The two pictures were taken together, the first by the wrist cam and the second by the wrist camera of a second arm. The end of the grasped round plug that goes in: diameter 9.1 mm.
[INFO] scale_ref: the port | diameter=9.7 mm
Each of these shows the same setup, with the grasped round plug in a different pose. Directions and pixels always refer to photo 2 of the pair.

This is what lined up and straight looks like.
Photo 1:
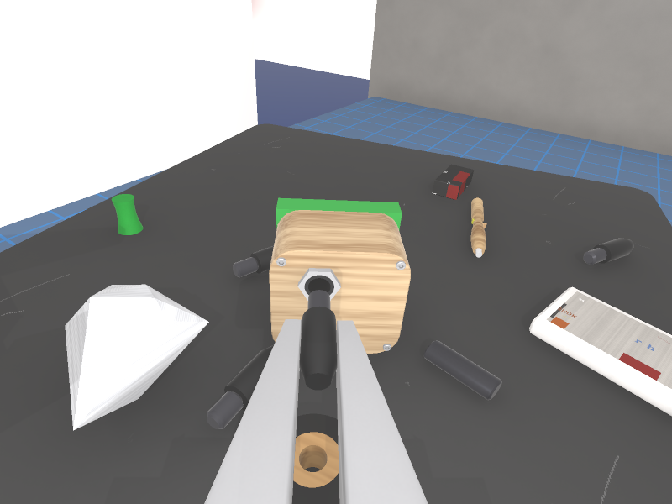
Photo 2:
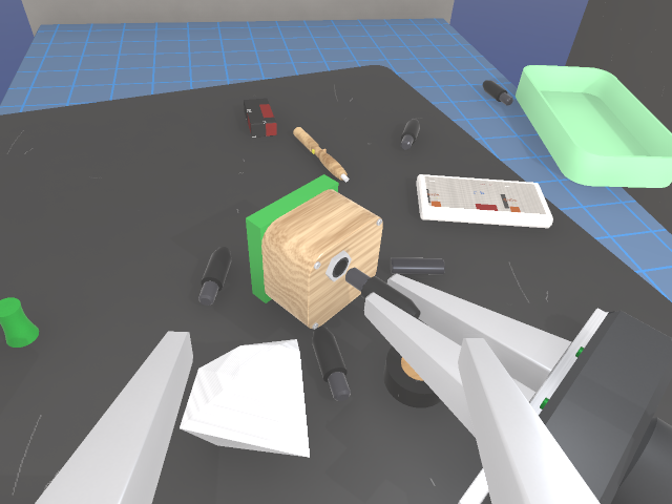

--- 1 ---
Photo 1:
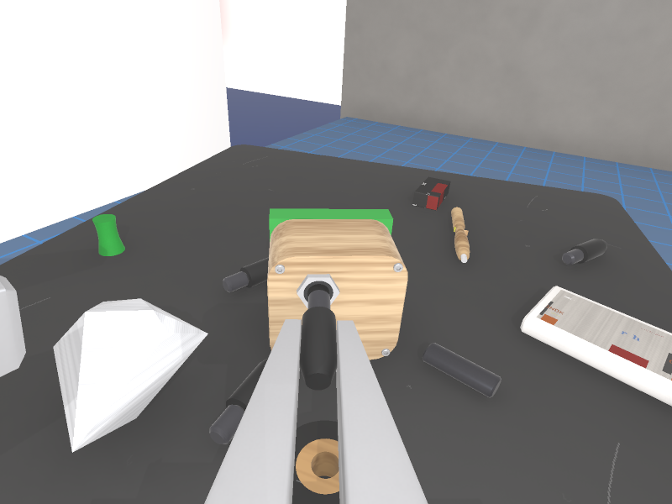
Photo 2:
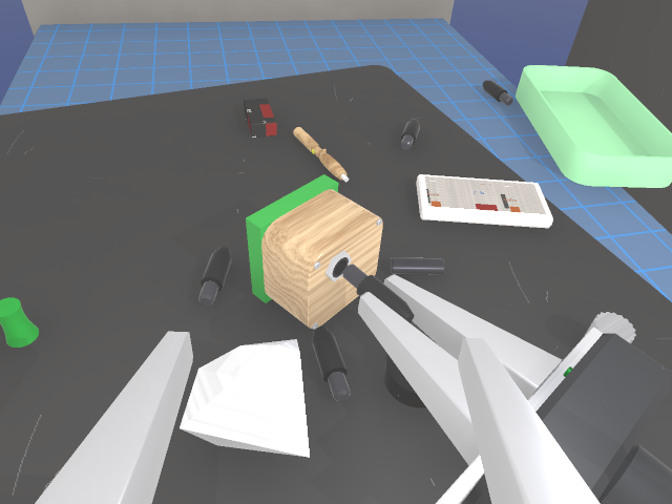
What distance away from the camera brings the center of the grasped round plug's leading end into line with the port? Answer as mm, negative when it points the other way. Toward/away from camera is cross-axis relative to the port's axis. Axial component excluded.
+1.4

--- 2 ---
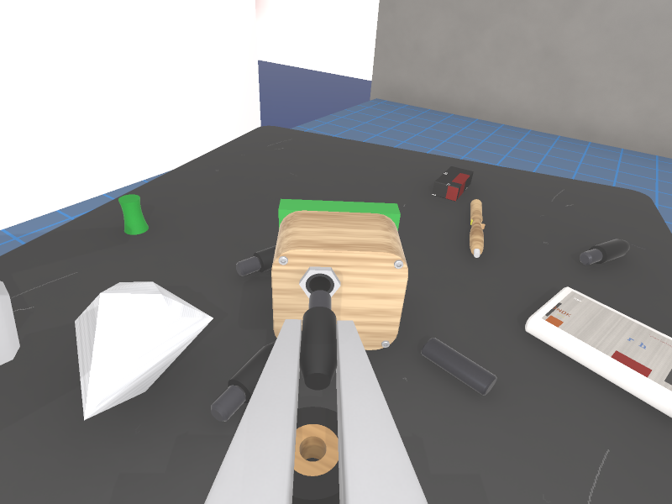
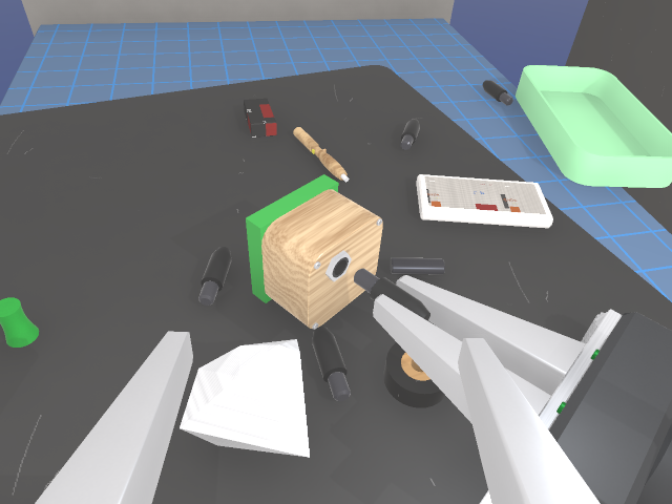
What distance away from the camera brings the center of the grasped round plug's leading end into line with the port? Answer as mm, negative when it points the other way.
+2.3

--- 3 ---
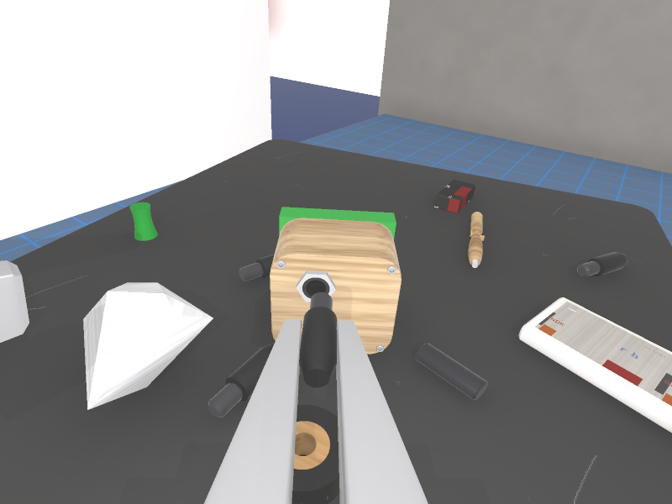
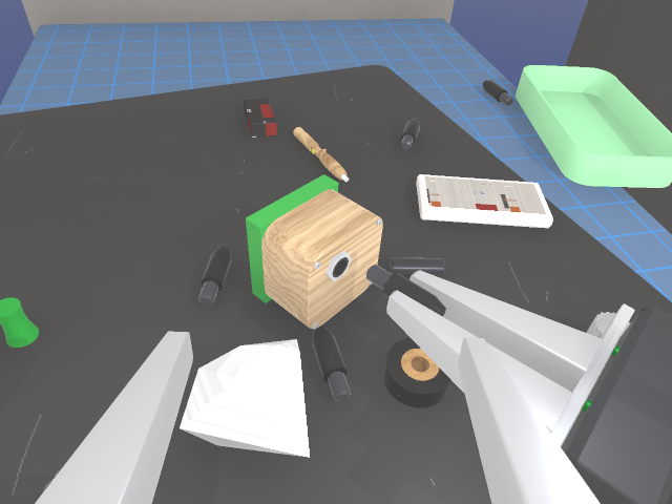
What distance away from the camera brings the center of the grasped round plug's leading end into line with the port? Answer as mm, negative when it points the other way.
+3.9
